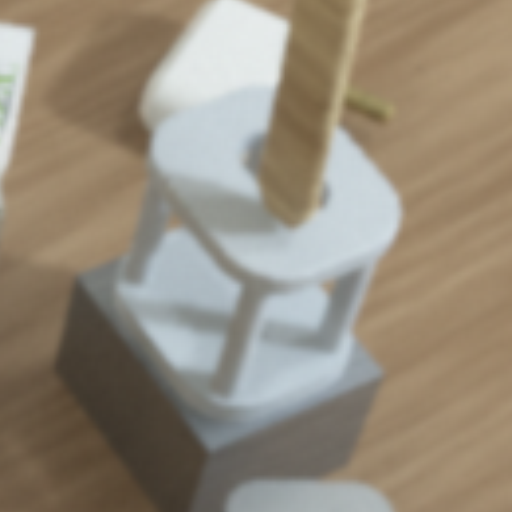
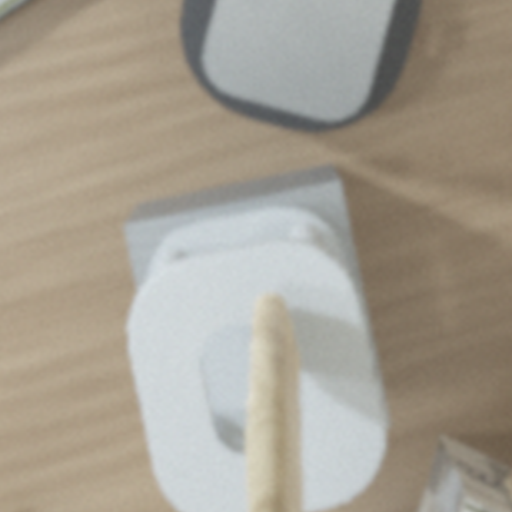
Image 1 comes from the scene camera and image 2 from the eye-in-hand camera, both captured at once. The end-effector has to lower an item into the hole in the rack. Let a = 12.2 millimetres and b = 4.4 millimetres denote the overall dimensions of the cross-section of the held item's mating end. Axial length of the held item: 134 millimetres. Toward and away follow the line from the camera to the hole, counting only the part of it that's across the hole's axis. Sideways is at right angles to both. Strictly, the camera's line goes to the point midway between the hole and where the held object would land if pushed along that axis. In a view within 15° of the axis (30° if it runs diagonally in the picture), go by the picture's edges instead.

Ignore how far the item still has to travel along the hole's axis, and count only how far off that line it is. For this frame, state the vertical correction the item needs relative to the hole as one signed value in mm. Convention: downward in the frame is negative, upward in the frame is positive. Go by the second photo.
-9.1 mm
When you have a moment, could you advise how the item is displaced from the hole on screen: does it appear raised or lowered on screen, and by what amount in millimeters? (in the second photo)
Raised, 9.1 mm
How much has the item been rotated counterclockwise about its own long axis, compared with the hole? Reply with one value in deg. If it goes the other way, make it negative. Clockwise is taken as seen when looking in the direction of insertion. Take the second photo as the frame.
2
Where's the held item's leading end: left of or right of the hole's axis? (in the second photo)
Right
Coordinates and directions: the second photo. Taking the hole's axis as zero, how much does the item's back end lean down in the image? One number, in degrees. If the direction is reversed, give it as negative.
8
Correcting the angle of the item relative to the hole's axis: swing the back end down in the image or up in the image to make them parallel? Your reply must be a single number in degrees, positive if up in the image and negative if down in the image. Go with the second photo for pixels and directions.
8
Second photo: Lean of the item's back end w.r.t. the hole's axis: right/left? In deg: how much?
1° left
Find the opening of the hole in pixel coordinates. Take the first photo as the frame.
(283, 172)
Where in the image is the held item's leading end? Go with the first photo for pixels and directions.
(281, 215)
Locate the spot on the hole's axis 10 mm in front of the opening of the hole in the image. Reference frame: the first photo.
(296, 131)
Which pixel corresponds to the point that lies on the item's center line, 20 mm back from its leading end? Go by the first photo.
(302, 120)
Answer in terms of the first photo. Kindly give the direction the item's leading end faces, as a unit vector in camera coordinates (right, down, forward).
[0.00, 0.74, 0.67]
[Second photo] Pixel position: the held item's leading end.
(277, 325)
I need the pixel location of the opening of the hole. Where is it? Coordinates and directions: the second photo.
(243, 389)
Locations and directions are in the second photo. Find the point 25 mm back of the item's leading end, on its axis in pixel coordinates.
(276, 396)
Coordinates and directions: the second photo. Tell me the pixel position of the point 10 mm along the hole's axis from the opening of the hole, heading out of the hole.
(242, 408)
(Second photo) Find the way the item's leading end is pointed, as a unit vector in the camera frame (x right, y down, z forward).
[0.02, -0.14, 0.99]
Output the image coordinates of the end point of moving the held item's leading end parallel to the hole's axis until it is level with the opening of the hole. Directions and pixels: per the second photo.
(277, 323)
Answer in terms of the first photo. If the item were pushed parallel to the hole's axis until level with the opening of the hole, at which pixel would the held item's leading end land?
(280, 220)
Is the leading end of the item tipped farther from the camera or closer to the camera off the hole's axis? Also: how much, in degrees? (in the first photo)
7° closer
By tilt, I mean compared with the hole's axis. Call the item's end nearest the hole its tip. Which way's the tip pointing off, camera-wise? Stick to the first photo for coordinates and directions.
Toward the camera.
